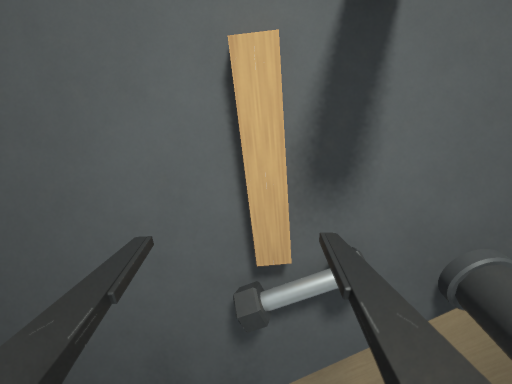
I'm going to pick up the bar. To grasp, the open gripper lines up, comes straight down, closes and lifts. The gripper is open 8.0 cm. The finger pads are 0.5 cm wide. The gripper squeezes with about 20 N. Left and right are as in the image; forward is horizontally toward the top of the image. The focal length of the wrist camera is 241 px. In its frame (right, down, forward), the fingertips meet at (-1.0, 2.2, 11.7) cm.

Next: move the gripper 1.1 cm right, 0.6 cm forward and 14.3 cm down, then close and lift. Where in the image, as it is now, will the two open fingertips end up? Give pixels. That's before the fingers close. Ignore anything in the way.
(217, 152) and (296, 150)

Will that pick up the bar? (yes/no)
yes

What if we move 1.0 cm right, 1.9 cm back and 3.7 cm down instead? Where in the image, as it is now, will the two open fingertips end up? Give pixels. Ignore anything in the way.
(195, 231) and (317, 228)

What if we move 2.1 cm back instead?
(160, 273) and (314, 270)

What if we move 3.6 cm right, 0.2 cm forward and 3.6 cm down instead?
(234, 202) and (364, 200)

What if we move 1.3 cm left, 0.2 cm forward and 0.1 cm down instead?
(125, 234) and (291, 231)

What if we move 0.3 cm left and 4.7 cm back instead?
(162, 309) and (305, 306)

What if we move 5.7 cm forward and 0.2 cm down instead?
(129, 115) and (331, 111)

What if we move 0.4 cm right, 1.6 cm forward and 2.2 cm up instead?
(134, 237) and (348, 233)
